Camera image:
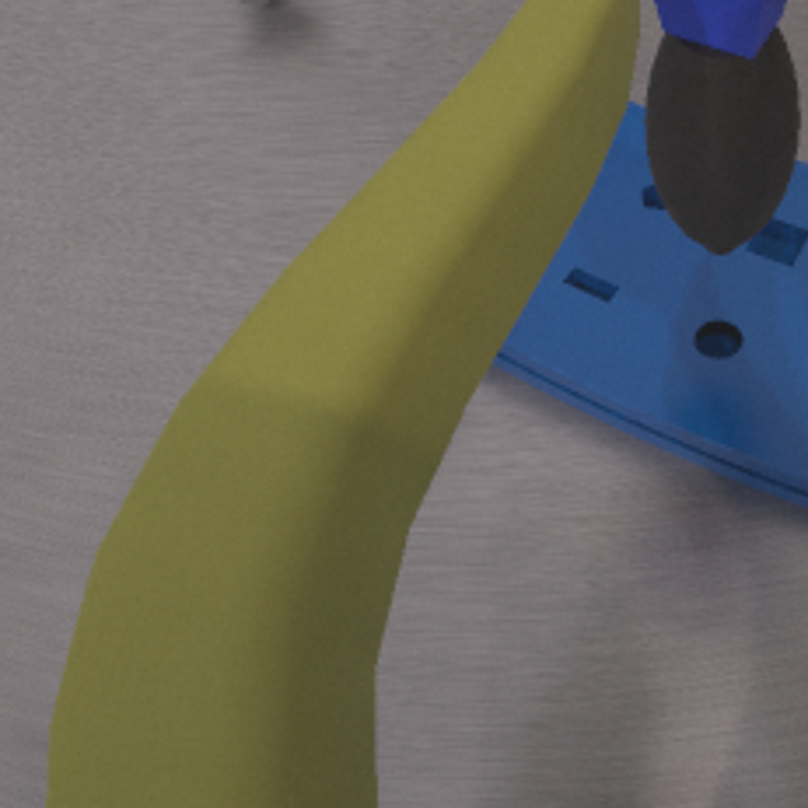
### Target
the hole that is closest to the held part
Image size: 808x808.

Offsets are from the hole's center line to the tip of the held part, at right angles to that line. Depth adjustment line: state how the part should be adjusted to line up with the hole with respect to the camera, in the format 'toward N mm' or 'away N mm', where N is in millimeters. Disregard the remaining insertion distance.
toward 2.2 mm
